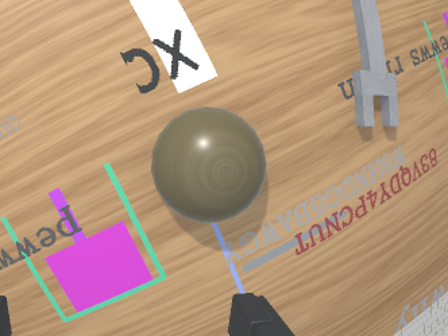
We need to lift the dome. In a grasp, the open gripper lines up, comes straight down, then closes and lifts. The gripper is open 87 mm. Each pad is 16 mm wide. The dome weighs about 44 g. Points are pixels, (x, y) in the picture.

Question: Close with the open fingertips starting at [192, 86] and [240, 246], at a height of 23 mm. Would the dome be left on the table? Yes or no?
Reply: Yes
